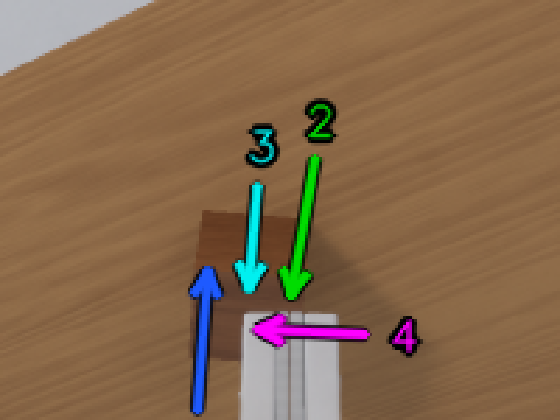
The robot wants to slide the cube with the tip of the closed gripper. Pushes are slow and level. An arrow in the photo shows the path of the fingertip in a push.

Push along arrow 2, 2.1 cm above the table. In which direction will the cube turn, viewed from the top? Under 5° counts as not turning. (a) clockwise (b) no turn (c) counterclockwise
a
